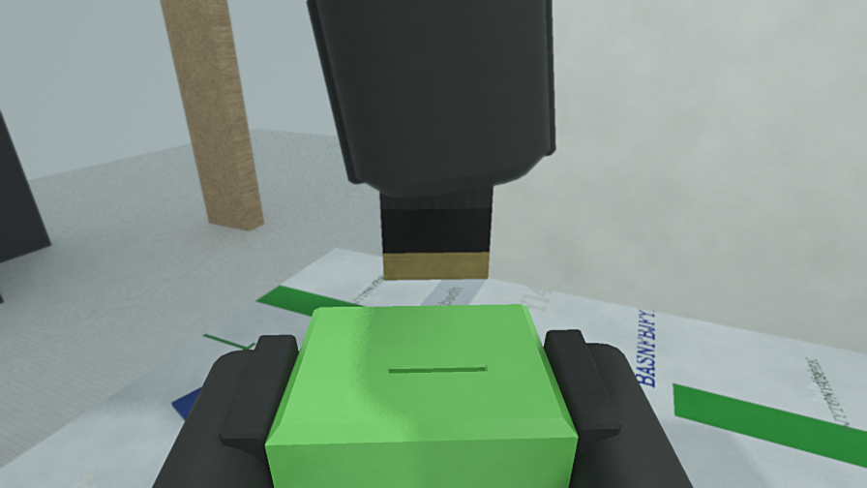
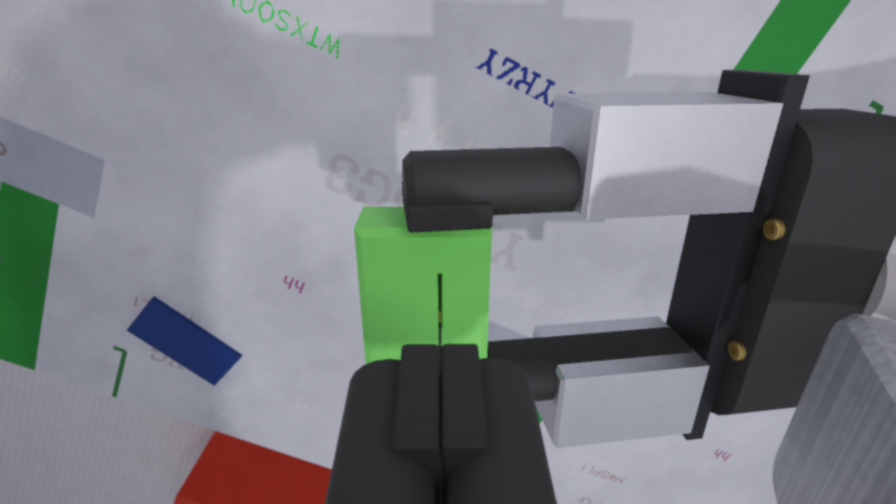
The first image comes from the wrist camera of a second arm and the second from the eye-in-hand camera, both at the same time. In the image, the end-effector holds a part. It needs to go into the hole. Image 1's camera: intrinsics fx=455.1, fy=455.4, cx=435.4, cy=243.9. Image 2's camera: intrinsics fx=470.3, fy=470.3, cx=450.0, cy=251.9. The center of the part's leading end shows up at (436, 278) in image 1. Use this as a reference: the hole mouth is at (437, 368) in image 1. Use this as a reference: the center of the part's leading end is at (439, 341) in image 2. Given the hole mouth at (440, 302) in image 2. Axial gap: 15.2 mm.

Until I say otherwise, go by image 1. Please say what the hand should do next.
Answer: It's lined up and straight, so guide it straight in.

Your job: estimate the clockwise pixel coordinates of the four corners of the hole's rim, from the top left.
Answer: (388, 367), (484, 365), (485, 369), (388, 372)

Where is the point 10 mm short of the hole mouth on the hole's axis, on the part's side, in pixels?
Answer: (437, 312)

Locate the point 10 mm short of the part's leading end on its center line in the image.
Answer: (436, 208)

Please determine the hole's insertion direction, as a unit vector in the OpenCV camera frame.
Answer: [0.00, 0.90, 0.43]

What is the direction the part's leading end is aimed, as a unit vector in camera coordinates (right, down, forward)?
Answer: [0.00, 0.90, 0.43]

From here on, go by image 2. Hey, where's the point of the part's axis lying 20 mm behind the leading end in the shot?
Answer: (440, 413)

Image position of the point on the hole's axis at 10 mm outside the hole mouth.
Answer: (440, 326)

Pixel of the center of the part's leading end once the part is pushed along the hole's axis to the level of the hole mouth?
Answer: (439, 302)

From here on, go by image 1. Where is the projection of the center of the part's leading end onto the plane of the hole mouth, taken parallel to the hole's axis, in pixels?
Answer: (435, 368)
